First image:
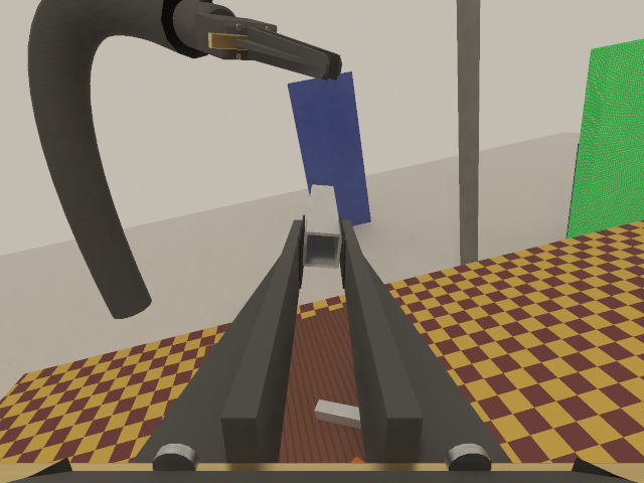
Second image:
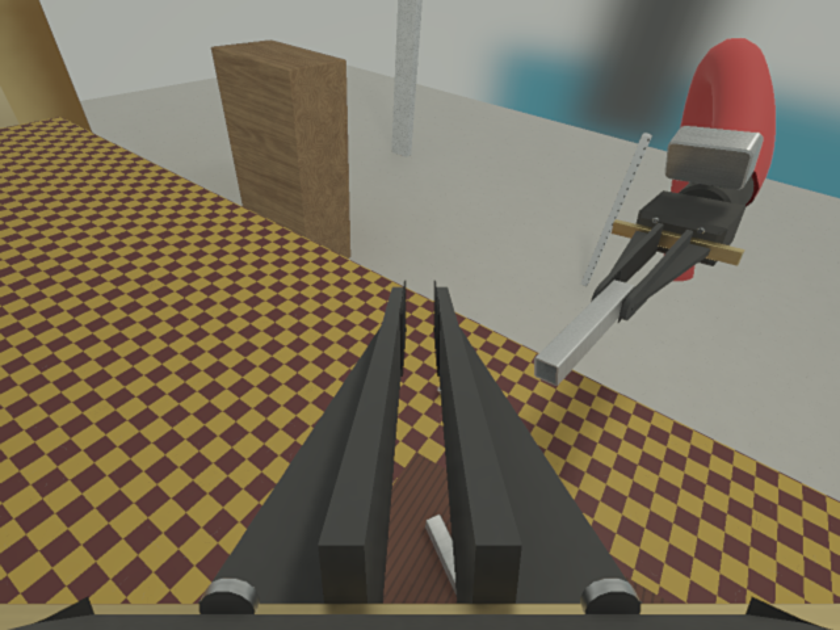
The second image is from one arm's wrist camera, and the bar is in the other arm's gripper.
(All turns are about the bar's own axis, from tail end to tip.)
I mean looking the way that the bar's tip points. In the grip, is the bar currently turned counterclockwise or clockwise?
Clockwise

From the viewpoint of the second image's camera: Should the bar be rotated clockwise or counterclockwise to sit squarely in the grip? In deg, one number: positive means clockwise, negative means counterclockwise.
5

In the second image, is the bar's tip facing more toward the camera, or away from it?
Toward
